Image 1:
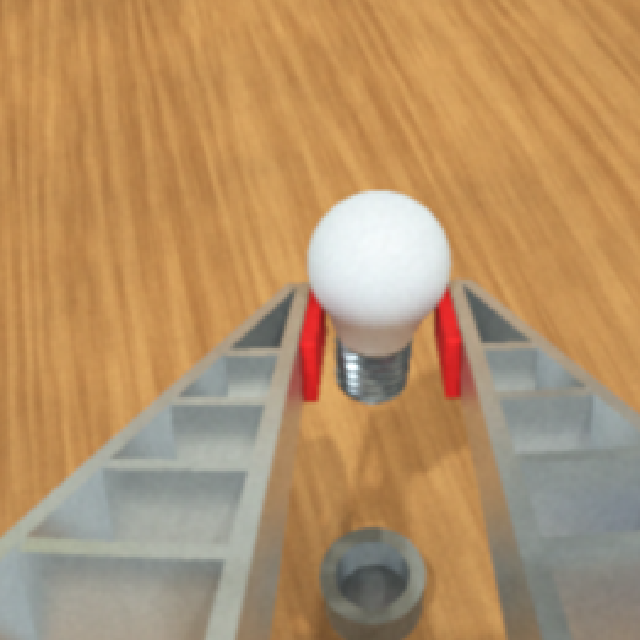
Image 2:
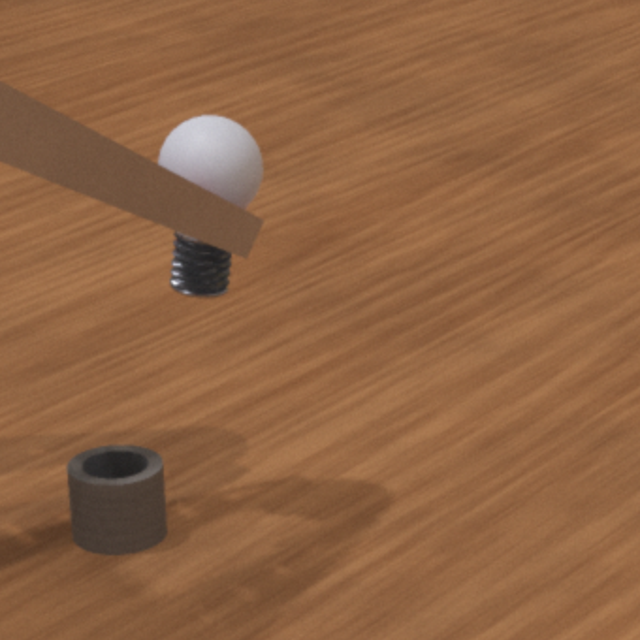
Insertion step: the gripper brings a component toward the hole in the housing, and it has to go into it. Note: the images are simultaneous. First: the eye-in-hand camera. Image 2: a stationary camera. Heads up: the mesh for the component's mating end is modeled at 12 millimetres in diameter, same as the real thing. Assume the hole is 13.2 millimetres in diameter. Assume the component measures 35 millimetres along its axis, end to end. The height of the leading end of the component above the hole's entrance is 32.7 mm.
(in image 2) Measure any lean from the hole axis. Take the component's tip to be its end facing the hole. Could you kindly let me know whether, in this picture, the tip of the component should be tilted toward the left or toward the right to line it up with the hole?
The tip should be tilted toward the right.

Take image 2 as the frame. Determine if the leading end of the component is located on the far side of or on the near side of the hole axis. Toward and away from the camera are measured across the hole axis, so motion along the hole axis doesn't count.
far side
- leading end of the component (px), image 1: [371, 377]
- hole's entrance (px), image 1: [372, 574]
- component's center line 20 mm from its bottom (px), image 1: [377, 287]
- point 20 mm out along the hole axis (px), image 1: [369, 530]
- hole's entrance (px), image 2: [115, 464]
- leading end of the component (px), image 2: [198, 288]
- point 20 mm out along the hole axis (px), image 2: [108, 372]
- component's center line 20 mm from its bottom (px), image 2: [208, 192]
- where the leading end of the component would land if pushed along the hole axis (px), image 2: [206, 438]
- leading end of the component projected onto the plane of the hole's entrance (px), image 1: [375, 471]

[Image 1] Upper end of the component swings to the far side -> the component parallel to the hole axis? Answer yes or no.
no

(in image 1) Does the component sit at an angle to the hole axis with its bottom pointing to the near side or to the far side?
near side
